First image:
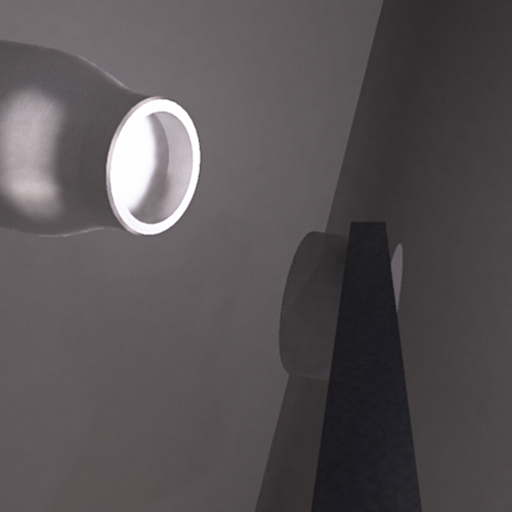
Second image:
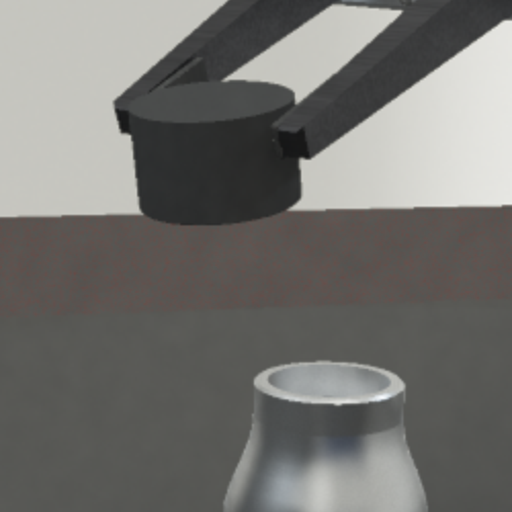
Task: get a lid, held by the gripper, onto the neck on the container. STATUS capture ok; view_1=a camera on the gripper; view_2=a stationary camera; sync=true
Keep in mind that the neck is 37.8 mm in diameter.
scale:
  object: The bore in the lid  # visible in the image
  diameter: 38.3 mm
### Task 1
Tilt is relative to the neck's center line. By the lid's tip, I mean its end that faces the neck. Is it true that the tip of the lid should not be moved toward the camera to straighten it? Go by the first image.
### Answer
Yes
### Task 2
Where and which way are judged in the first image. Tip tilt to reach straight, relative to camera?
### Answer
7° away from the camera.
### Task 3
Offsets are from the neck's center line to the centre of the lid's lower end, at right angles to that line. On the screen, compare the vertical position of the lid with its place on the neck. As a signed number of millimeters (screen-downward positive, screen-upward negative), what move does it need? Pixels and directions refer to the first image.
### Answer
-26.5 mm
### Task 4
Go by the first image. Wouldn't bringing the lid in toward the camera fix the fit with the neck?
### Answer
Yes
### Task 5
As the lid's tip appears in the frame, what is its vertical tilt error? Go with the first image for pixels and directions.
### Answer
Tip tilted down
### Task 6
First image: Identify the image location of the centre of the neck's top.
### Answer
(159, 168)
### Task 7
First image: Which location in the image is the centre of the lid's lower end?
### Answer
(302, 301)
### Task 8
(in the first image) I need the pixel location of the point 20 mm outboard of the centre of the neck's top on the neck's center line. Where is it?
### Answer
(224, 183)
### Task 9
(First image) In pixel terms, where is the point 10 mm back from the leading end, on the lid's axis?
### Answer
(336, 307)
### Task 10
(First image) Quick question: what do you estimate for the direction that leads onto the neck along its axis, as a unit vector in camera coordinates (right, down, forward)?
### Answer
[-0.94, -0.23, 0.25]
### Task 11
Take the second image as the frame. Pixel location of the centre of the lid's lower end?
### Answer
(220, 200)
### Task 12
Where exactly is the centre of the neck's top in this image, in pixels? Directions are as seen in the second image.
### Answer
(329, 380)
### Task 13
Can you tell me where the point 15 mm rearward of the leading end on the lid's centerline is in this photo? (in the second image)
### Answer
(215, 142)
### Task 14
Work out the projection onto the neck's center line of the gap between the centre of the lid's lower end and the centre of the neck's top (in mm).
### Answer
40.8 mm
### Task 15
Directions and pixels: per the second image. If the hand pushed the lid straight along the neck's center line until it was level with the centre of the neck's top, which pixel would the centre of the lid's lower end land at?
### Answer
(220, 357)
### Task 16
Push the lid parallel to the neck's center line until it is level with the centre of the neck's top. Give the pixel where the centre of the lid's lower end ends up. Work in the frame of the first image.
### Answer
(182, 269)
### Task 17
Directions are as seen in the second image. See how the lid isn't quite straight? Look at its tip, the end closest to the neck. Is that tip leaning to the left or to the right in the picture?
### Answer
Right
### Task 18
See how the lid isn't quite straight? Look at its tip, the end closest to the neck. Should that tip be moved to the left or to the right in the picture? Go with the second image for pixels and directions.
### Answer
Left
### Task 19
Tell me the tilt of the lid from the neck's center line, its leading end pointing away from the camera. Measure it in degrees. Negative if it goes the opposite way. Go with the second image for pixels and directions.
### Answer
7
